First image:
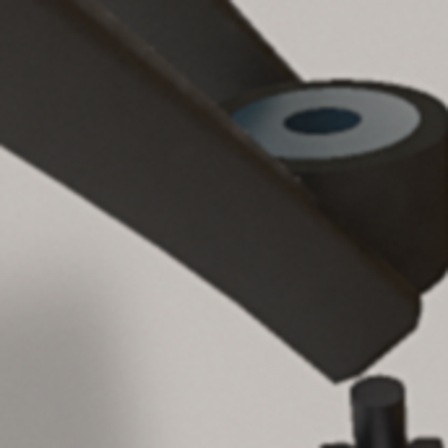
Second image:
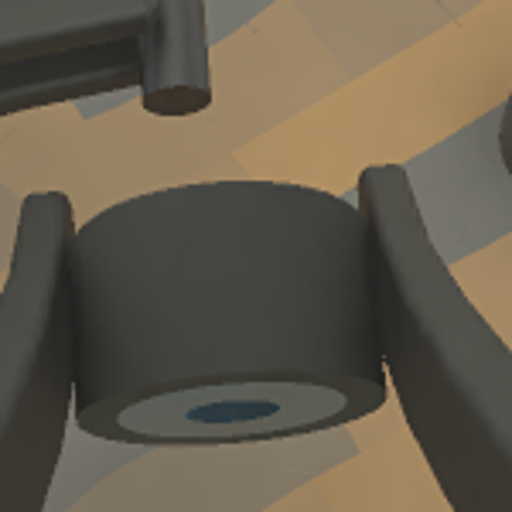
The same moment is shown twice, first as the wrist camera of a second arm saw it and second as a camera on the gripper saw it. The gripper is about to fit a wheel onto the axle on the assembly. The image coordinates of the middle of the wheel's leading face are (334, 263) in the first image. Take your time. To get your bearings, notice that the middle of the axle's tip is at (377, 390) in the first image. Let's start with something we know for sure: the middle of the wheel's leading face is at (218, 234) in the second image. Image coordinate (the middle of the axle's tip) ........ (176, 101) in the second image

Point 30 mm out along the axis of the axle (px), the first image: (365, 195)
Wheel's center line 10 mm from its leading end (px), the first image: (328, 194)
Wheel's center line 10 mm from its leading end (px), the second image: (225, 321)
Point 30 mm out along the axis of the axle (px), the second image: (193, 345)
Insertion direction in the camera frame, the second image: [-0.08, -0.91, 0.41]
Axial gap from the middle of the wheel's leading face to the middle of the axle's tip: 19 mm
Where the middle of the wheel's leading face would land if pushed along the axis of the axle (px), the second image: (206, 81)
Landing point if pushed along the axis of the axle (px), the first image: (344, 378)

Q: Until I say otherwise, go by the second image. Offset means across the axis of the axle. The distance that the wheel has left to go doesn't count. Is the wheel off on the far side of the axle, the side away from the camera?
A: No

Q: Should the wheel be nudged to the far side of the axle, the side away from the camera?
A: Yes
